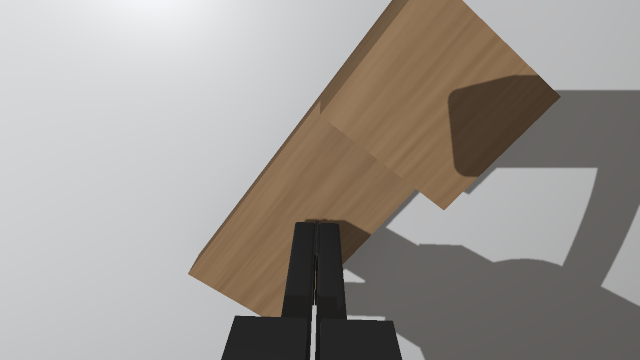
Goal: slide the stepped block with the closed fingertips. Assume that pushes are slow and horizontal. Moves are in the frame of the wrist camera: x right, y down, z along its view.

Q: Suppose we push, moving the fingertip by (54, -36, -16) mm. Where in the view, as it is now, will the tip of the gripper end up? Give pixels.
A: (455, 158)

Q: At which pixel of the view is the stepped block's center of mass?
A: (359, 158)

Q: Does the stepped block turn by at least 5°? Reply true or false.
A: true

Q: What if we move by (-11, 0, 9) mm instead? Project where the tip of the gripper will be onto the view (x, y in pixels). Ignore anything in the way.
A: (291, 241)

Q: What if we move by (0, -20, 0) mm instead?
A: (316, 199)
